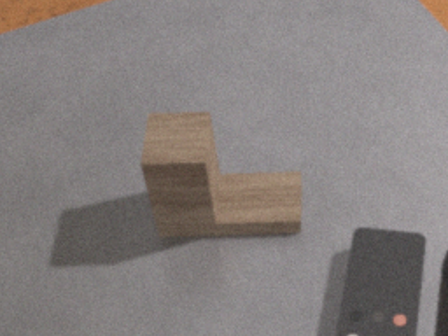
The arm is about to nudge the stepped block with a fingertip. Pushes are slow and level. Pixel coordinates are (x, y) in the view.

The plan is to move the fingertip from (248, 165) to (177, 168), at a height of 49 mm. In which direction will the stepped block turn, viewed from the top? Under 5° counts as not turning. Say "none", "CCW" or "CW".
CW

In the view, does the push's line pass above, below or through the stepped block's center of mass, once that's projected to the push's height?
Below it

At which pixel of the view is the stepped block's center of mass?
(199, 180)

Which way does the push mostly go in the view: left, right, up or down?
left
